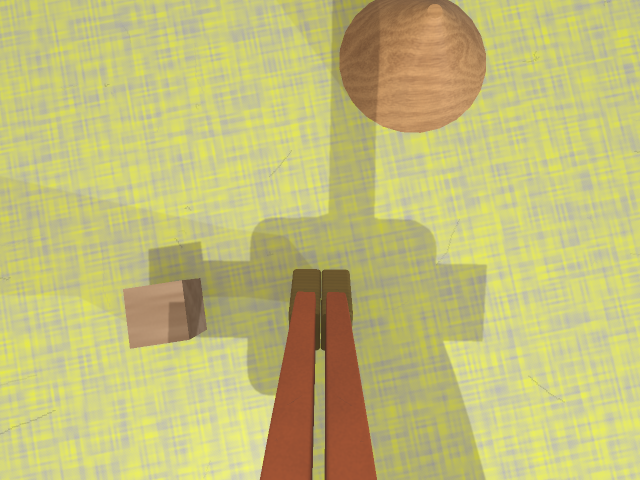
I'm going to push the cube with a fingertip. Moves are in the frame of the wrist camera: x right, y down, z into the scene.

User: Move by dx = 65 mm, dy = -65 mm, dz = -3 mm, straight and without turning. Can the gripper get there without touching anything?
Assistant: Yes.

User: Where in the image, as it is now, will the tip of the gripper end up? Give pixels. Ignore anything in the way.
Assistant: [500, 111]

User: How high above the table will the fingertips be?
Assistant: 13 mm

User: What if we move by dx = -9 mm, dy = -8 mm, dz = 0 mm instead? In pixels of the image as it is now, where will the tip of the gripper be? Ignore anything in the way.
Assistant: [296, 265]

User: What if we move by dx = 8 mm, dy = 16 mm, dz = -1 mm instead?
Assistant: [343, 331]

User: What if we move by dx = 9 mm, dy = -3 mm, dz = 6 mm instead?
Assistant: [345, 277]

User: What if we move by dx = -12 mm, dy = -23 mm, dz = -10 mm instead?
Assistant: [285, 226]
